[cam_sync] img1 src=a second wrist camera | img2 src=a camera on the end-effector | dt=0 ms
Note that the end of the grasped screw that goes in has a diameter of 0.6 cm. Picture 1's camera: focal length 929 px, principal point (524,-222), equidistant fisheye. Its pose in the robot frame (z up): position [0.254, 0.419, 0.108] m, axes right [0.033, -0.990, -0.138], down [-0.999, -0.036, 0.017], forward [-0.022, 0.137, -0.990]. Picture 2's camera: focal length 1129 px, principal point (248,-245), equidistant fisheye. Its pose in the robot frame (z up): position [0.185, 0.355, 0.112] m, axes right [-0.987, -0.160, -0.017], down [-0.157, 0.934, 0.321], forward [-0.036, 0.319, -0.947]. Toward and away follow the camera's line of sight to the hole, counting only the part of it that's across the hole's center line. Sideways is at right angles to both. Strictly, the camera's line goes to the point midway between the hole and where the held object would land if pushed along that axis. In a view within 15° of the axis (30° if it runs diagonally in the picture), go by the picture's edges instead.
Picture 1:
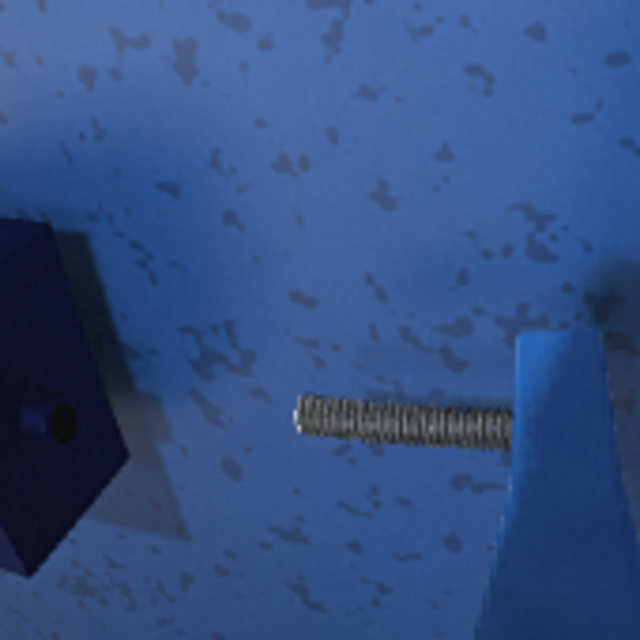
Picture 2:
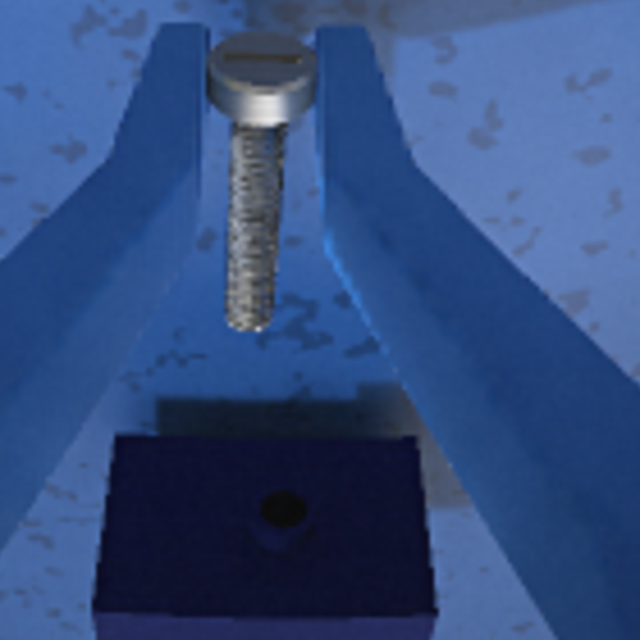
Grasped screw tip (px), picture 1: (303,414)
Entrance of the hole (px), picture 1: (64,423)
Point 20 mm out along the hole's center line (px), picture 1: (182,448)
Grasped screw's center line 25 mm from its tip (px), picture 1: (494,429)
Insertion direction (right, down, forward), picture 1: [-0.98, 0.12, 0.14]
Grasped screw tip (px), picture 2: (248,315)
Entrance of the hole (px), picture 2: (283,509)
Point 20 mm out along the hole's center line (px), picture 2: (288,428)
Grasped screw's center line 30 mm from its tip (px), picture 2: (259,126)
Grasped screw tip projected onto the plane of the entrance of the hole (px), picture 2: (246,481)
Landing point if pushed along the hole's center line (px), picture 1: (70,377)
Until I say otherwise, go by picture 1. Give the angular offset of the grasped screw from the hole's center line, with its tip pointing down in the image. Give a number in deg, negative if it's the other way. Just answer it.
-1
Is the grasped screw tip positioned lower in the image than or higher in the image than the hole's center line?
Higher
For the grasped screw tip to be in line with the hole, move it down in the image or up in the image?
Down
